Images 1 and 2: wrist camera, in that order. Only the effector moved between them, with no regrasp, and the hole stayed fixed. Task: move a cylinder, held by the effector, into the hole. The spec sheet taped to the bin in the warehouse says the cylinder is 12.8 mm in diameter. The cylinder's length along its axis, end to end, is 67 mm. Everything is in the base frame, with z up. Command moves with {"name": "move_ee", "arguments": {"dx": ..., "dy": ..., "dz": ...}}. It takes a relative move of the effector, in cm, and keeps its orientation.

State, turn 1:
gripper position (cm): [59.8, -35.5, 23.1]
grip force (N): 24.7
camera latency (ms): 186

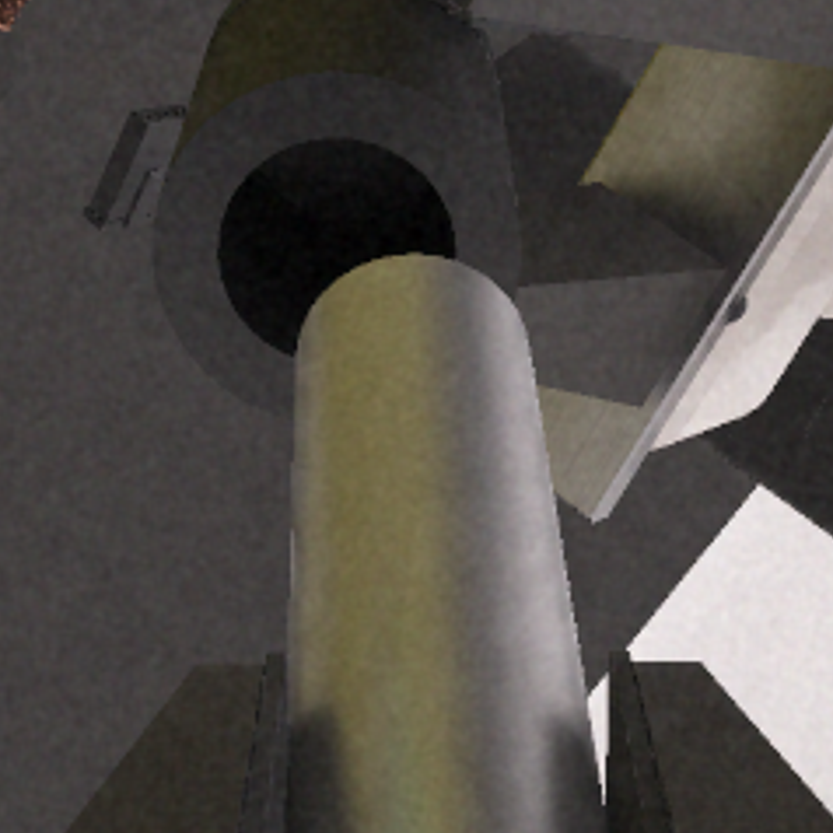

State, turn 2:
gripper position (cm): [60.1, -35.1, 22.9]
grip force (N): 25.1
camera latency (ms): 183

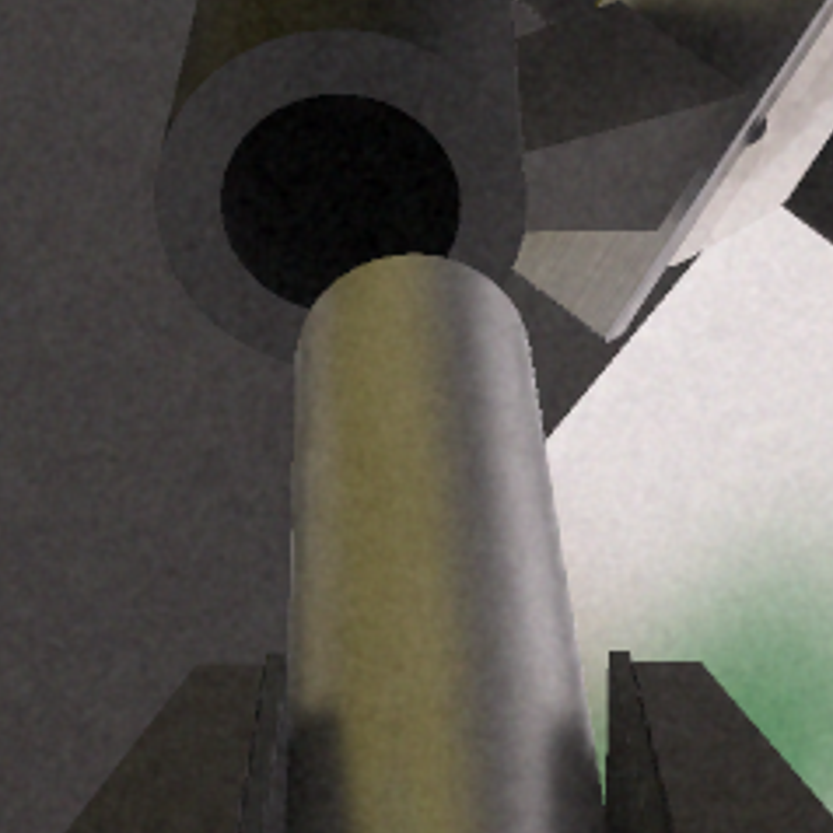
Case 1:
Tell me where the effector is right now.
[60.1, -35.1, 22.9]
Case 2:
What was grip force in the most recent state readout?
25.1 N
